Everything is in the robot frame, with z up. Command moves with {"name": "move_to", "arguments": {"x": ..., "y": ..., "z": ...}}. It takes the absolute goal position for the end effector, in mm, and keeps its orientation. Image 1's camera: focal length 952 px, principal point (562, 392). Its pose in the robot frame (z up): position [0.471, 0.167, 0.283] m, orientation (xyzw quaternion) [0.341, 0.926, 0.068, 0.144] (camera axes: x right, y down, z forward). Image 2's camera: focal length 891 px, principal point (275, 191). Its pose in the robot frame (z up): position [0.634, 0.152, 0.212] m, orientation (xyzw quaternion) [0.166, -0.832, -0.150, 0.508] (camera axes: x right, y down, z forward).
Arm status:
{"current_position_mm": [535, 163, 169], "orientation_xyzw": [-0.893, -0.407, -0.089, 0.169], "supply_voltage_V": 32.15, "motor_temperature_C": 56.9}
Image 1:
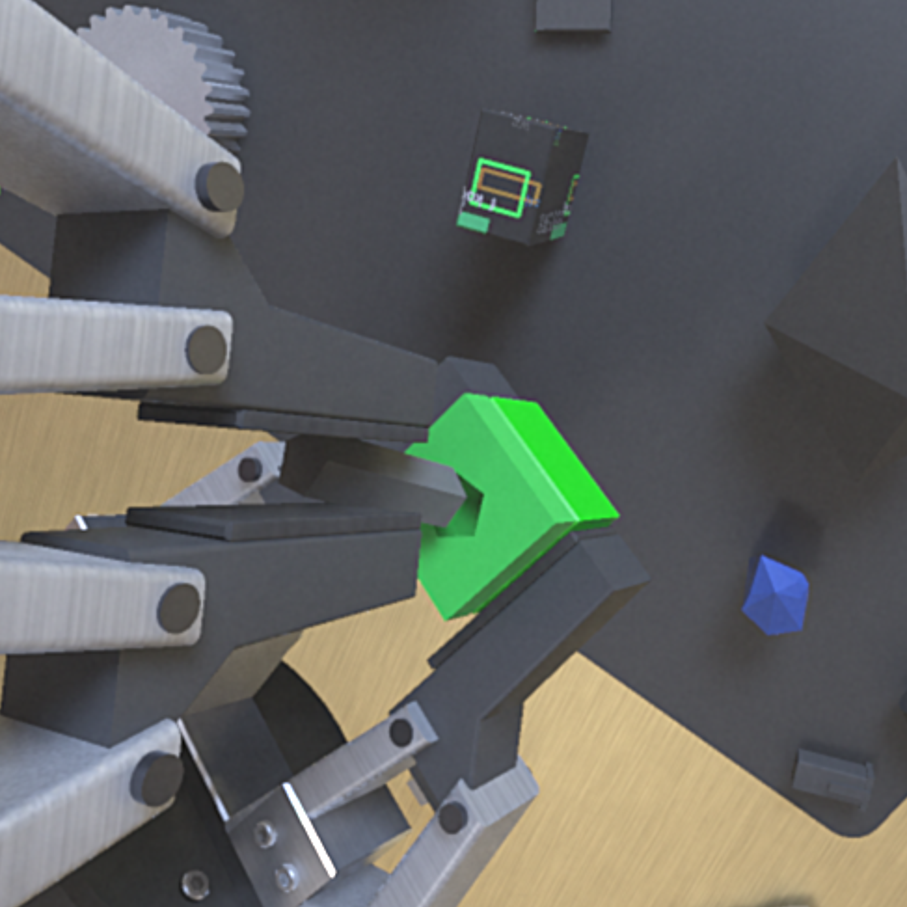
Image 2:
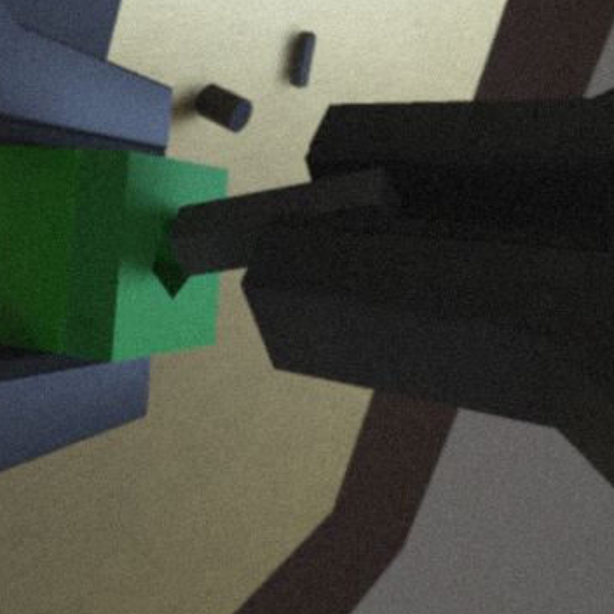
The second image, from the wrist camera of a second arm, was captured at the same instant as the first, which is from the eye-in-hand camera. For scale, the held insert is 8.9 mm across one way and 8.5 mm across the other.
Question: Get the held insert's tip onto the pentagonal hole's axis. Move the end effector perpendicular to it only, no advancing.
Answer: {"name": "move_to", "arguments": {"x": 535, "y": 165, "z": 170}}
